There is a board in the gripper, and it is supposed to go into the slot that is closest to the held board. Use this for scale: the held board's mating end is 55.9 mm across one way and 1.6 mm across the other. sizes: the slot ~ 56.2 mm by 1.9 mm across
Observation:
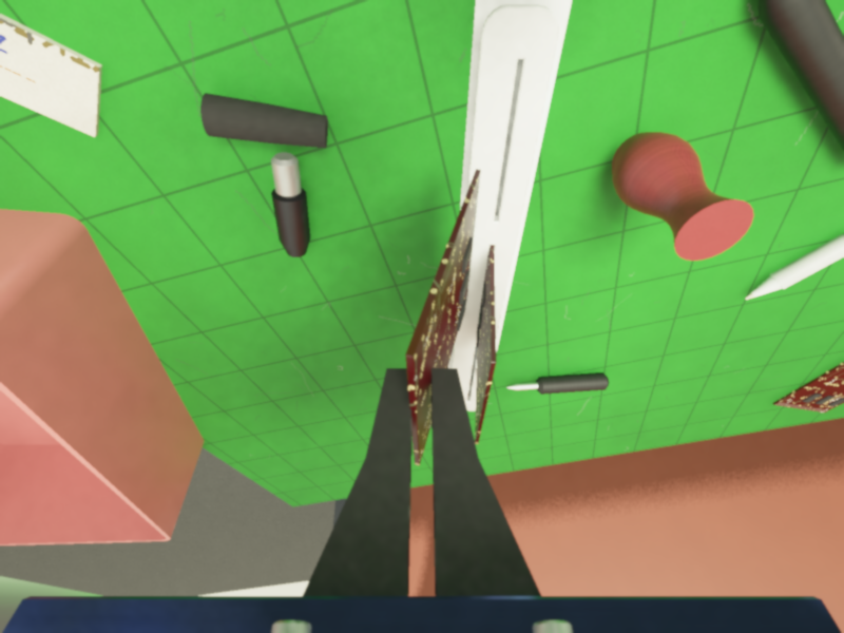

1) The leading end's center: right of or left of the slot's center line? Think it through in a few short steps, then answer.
Leading end at (470, 244), slot at (506, 152)
Gap along the axis ≈ 26.6 mm
Pushed straight in, it lands at (473, 204)
Its miss has a component of 33.6 px left
Scale that way ≈ 2.73 px/mm
Offset = 33.6 / 2.73 = 12.3 mm
Answer: Left

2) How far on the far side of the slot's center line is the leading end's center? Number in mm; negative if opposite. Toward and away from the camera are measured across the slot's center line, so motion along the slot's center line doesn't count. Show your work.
Leading end at (470, 244), slot at (506, 152)
Gap along the axis ≈ 26.6 mm
Pushed straight in, it lands at (473, 204)
Its miss has a component of 49.8 px farther from the camera
Scale that way ≈ 2.54 px/mm
Offset = 49.8 / 2.54 = 19.6 mm
Answer: 19.6

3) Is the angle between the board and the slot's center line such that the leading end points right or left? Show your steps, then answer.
Leading end at (470, 244)
50 mm back along its center line: (433, 361)
If it were straight, that would be at (464, 358)
The difference has a component of 32.0 px left
At about 3.81 px/mm, that's 32.0 / 3.81 = 8.4 mm
Its tail end leans asin(8.4 / 50) = 10° that way, so its leading end points right
Answer: Right

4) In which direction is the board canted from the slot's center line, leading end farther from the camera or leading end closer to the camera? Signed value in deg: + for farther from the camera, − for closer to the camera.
-3
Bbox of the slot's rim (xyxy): [493, 61, 524, 221]
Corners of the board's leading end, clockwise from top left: (475, 170), (481, 171), (467, 298), (463, 297)
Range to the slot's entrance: 15.2 cm
